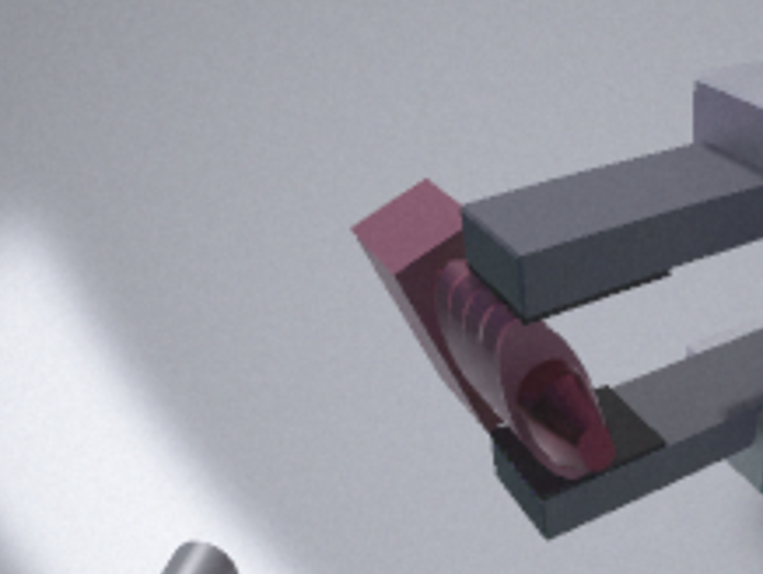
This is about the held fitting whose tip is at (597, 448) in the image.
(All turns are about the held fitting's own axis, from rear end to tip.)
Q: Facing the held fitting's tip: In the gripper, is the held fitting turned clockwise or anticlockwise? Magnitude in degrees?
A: 18° anticlockwise
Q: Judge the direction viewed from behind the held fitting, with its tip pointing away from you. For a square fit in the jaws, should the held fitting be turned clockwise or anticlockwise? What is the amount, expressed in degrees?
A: 18° anticlockwise
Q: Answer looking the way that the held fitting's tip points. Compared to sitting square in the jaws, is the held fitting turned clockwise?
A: yes
